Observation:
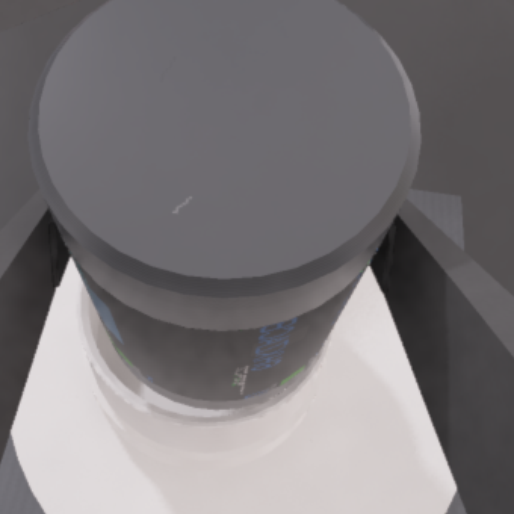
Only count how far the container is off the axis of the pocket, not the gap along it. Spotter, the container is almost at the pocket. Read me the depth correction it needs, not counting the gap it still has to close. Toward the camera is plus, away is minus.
-6.1 mm
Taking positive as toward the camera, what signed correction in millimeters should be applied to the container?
-6.1 mm
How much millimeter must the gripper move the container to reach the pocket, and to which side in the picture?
2.9 mm to the left
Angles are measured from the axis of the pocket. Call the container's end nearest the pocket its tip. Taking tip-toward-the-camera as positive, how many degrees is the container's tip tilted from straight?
-6 degrees
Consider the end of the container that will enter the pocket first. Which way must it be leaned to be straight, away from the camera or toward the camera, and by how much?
Toward the camera, 6°
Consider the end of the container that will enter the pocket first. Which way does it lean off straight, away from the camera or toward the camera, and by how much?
Away from the camera, 6°
